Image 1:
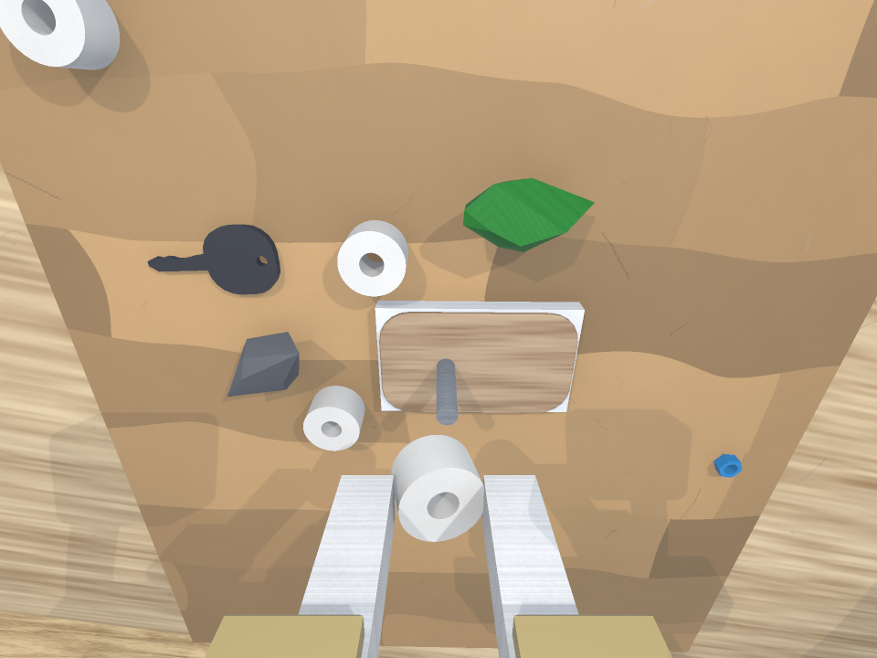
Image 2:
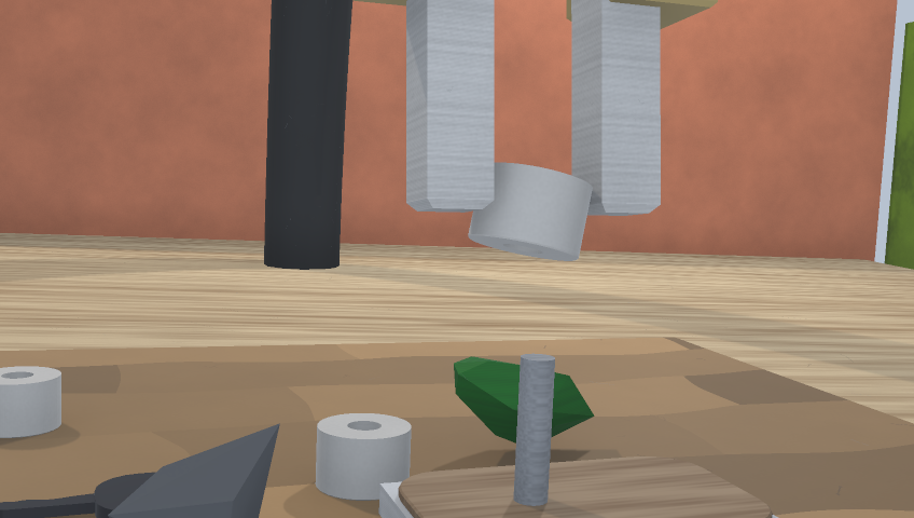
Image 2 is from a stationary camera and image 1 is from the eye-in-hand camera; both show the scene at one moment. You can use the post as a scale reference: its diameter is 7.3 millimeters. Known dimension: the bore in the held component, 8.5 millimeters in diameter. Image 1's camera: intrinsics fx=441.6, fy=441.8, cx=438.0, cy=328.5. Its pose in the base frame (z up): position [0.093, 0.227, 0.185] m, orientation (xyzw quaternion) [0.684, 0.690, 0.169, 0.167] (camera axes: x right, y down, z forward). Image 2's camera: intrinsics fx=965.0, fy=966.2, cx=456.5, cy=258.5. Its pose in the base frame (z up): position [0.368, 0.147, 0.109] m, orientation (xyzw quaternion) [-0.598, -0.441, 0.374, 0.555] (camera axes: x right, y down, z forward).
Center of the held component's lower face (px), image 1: (431, 469)
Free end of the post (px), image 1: (447, 416)
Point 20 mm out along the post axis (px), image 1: (448, 460)
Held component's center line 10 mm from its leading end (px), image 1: (439, 492)
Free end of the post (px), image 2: (537, 357)
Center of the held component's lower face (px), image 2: (522, 248)
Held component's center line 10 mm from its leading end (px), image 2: (532, 201)
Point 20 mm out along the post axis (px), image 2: (542, 262)
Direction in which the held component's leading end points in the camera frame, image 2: [-0.21, 0.97, -0.09]
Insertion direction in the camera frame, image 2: [-0.04, 0.99, 0.10]
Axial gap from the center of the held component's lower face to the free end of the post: 22.9 mm
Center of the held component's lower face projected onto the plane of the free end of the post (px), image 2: (517, 358)
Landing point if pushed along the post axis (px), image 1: (432, 417)

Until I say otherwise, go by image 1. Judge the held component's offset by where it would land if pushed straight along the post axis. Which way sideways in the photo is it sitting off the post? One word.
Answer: left

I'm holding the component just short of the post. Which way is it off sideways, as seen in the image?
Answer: Left.

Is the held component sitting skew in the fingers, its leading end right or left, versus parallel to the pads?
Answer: Left

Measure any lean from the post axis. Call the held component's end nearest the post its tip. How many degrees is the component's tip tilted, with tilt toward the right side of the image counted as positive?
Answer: -13°

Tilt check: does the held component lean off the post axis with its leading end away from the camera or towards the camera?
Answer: Away

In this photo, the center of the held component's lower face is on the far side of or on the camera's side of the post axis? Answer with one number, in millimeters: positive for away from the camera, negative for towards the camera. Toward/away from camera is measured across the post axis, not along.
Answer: 0.6
